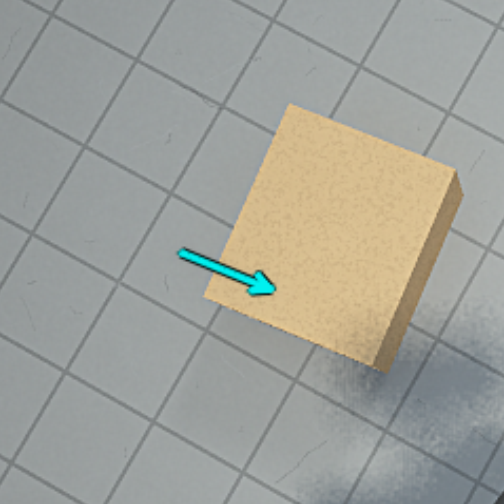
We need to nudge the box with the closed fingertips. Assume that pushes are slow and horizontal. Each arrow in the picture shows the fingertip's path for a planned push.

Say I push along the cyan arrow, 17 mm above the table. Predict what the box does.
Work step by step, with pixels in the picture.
The push goes from (182, 253) to (270, 289).
In the picture, it goes mostly right.
The center of mass is at (340, 243).
The push's line passes below the center of mass.
Pushing right, below the center of mass, turns it counterclockwise.
Answer: It slides, and turns counterclockwise by about 20° (seen from above).
